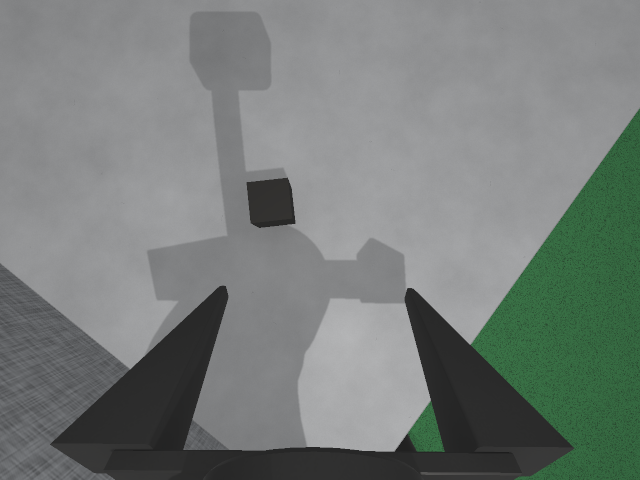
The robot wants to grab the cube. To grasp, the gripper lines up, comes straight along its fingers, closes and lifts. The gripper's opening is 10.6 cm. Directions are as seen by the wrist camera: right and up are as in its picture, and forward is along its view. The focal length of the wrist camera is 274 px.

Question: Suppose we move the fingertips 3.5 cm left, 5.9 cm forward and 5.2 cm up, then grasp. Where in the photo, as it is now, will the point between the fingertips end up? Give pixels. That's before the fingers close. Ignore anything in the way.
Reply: [273, 213]

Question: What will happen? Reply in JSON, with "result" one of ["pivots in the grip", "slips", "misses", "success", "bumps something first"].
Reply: {"result": "success"}

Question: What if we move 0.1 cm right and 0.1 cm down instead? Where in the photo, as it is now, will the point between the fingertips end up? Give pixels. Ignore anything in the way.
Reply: [318, 293]

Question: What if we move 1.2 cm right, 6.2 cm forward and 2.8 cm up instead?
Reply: [332, 243]

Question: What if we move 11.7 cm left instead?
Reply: [120, 292]

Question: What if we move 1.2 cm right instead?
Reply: [336, 292]

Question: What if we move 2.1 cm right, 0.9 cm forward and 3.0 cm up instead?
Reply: [351, 241]

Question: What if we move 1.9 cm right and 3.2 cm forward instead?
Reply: [343, 283]

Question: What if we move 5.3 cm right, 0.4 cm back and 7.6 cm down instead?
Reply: [409, 424]

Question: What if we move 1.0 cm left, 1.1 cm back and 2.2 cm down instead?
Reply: [298, 334]
